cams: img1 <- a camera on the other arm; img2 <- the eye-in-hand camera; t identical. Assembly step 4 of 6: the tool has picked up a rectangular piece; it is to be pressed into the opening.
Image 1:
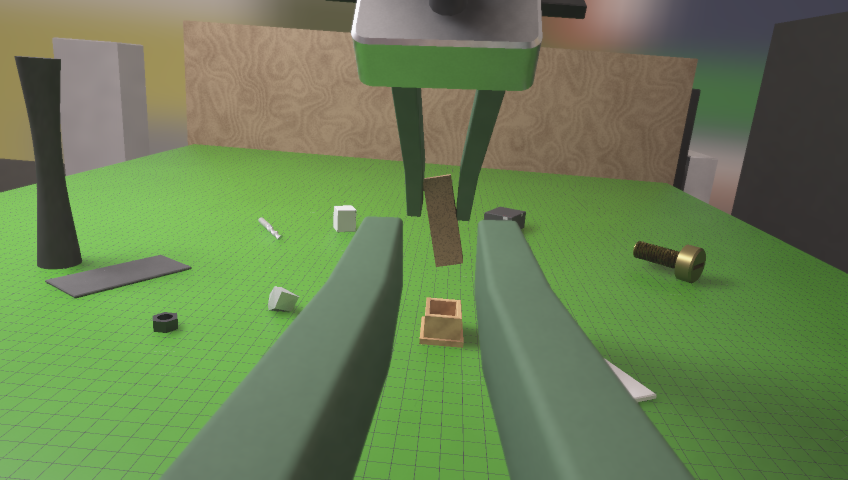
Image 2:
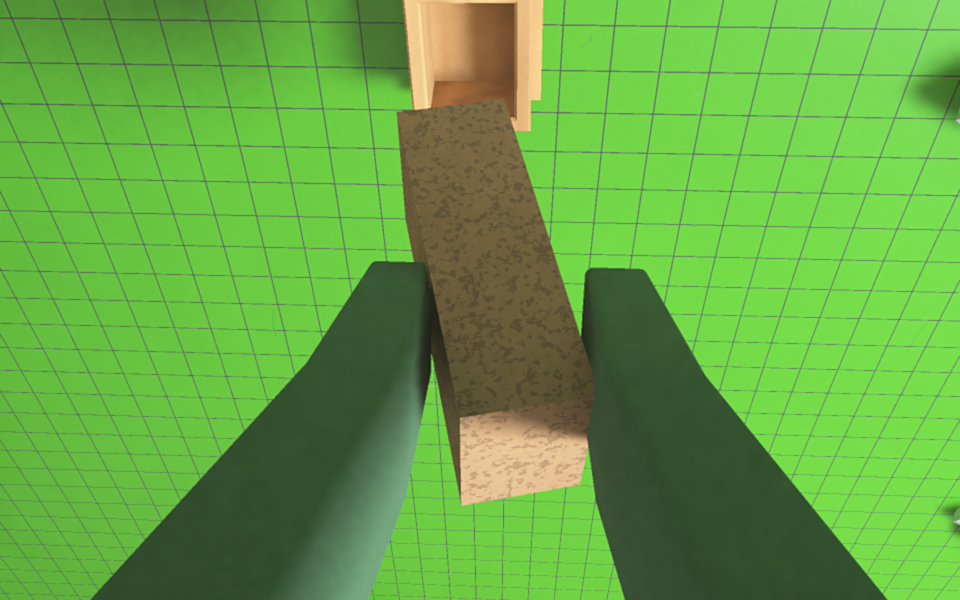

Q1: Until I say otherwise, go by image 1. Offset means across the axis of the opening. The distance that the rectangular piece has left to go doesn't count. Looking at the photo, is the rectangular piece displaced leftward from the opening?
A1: No
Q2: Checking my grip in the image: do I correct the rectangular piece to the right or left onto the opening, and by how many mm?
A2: Left, 1.2 mm
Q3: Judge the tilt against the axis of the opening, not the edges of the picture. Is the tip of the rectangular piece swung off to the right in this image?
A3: Yes.
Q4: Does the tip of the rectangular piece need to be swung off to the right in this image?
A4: No.
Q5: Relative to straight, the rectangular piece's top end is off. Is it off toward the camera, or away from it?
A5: away
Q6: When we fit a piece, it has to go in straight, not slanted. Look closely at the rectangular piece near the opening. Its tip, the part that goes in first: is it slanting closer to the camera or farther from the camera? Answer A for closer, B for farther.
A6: A
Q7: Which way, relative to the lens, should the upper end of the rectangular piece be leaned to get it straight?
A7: Toward the lens
